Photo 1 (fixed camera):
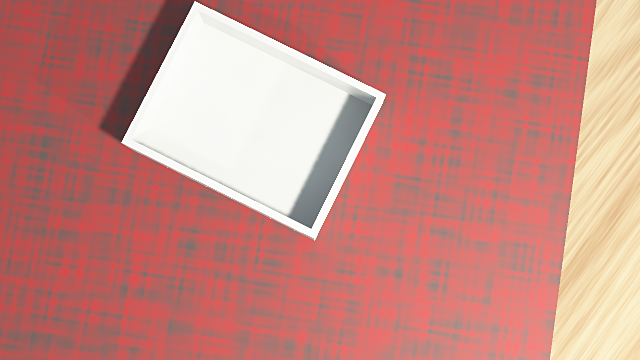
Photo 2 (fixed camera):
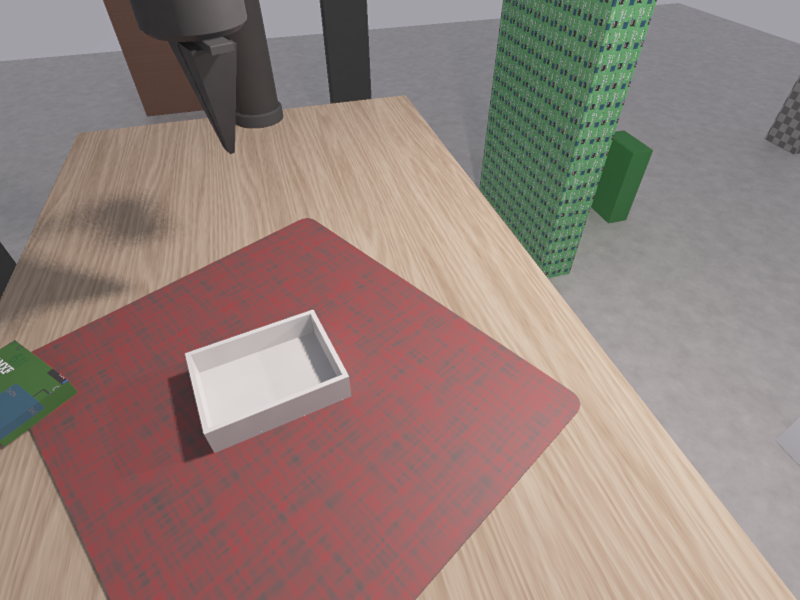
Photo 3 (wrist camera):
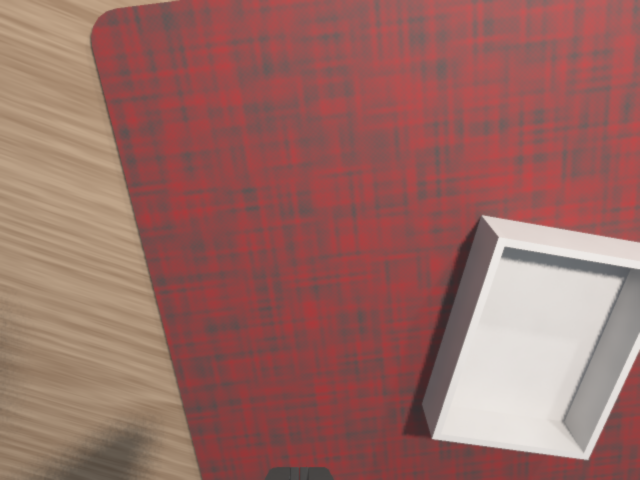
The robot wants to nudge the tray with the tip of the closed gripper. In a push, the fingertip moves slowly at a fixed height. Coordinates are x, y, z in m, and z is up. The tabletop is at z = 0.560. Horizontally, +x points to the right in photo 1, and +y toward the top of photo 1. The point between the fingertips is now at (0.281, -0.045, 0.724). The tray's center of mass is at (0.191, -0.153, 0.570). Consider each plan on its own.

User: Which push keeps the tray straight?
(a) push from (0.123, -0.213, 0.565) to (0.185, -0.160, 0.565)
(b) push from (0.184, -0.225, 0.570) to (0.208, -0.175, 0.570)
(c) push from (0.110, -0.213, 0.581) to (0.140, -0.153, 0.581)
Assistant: (a)

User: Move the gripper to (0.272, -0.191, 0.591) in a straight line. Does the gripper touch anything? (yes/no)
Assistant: no

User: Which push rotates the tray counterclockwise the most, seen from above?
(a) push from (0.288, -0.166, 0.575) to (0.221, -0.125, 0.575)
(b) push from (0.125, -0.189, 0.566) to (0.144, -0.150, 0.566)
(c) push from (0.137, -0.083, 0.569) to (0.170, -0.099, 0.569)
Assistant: (a)

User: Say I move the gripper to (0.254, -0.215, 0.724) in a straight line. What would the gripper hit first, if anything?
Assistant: Nothing
